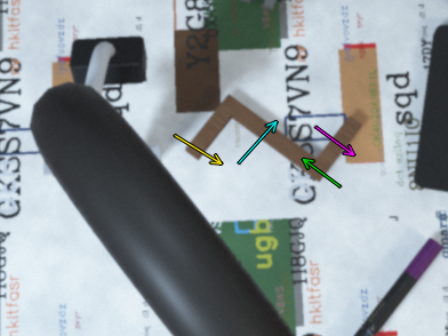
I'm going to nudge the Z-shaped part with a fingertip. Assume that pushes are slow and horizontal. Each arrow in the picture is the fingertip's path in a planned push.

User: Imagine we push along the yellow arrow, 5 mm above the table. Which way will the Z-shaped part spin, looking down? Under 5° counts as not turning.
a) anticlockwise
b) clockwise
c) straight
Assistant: a
